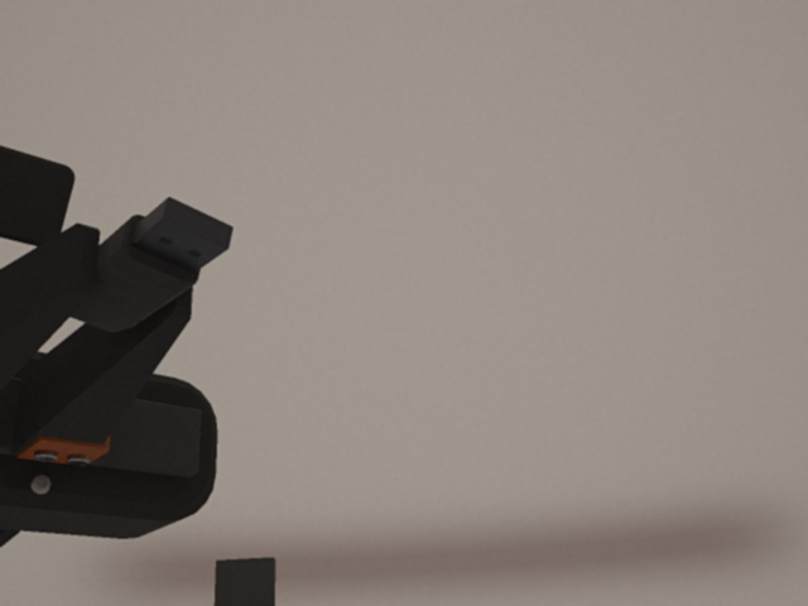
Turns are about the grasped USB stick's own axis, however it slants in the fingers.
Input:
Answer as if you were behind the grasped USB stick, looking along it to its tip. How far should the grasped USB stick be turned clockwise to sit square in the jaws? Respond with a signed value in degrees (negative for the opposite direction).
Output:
8

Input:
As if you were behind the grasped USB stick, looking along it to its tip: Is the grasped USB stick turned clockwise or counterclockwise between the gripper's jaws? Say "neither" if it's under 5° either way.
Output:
Counterclockwise

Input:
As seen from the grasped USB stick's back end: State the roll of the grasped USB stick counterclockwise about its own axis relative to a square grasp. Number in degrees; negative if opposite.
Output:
8
